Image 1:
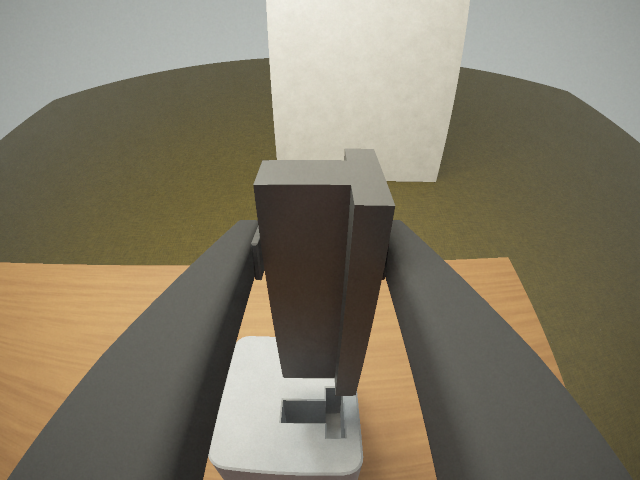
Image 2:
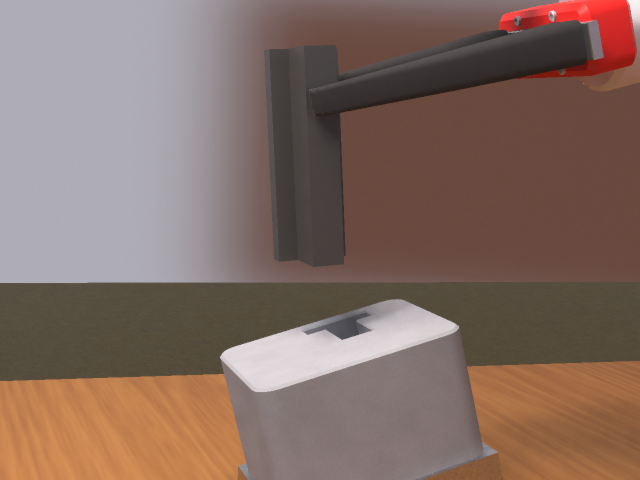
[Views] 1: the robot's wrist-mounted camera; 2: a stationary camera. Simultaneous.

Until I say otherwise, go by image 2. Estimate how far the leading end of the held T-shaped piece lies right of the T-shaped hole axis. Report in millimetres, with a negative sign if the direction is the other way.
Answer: -6.3
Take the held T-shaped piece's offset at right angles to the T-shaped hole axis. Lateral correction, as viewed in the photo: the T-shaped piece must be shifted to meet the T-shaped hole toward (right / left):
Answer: Right
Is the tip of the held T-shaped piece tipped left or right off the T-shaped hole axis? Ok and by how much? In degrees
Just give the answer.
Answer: Left, 10 degrees
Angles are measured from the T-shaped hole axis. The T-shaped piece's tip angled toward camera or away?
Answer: toward
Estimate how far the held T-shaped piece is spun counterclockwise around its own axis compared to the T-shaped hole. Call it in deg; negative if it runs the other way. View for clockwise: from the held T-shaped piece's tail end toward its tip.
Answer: 0
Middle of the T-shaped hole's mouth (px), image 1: [312, 411]
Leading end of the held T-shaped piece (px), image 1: [318, 364]
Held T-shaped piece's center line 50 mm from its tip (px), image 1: [319, 296]
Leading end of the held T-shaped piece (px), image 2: [317, 260]
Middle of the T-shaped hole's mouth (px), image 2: [346, 327]
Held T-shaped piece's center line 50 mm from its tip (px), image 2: [313, 153]
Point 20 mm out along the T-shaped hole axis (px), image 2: [337, 287]
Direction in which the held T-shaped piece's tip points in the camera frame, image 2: [0.04, 0.99, 0.13]
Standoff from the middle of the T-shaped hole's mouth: 34.0 mm
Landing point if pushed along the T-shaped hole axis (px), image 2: [332, 329]
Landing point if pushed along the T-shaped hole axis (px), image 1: [318, 402]
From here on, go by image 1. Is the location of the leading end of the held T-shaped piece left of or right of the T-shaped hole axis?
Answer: Right
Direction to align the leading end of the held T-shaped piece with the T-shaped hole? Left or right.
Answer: Left
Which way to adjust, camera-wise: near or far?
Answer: Near.
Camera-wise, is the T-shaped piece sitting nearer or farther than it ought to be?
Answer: farther
